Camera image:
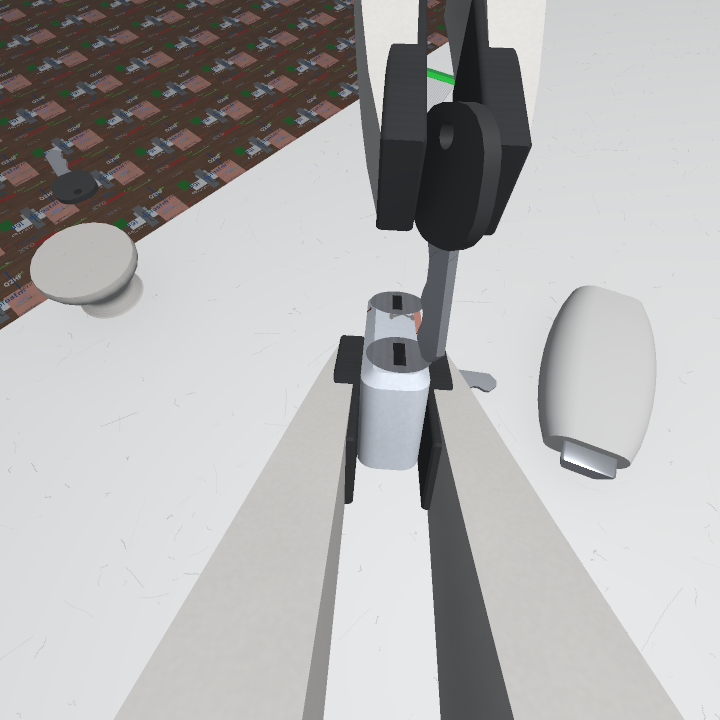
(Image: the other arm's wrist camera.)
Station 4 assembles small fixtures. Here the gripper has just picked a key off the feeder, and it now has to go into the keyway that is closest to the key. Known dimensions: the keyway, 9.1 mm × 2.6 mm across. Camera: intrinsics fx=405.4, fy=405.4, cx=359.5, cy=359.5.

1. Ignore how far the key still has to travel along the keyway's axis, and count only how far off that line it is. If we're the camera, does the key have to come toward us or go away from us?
away from us
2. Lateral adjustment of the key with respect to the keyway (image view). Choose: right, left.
Left
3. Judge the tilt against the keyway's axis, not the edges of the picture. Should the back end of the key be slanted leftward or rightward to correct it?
It should be slanted rightward.
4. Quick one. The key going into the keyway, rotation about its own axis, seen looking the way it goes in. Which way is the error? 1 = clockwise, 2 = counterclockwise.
2
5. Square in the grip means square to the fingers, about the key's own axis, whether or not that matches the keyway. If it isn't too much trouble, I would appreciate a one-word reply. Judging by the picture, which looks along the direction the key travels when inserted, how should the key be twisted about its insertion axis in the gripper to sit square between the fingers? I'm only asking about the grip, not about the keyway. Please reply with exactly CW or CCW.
CW
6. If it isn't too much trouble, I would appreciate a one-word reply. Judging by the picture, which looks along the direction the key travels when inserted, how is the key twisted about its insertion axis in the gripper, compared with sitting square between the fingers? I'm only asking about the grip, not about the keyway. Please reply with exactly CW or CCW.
CCW
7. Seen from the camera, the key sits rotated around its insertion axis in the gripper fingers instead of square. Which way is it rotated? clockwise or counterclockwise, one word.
counterclockwise
